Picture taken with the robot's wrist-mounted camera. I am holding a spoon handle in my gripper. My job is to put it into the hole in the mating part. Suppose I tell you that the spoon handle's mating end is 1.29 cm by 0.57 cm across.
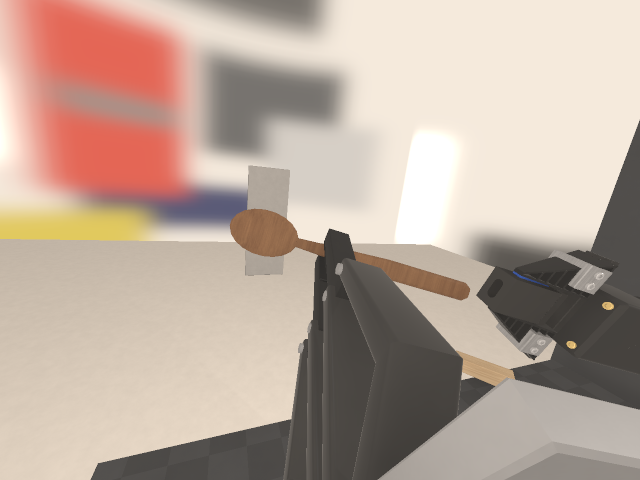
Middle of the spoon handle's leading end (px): (467, 292)
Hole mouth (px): (494, 288)
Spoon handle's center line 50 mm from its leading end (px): (403, 273)
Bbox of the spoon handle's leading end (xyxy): [464, 287, 470, 298]
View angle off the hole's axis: 44 degrees
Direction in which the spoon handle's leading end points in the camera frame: [0.95, 0.28, 0.15]
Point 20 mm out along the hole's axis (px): (470, 280)
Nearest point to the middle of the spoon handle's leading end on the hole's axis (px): (474, 282)
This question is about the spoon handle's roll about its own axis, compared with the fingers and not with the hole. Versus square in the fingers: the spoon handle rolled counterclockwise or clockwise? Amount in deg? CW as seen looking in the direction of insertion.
Counterclockwise, 29 degrees
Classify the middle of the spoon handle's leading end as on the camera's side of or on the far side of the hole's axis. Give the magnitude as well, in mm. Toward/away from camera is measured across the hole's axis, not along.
Far side, 3.1 mm
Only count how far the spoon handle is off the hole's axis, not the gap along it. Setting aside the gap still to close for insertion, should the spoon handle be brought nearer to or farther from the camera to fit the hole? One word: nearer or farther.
nearer
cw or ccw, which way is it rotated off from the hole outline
ccw
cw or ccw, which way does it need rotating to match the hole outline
cw
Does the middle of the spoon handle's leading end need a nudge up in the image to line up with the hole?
Yes
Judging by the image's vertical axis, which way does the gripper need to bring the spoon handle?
Up
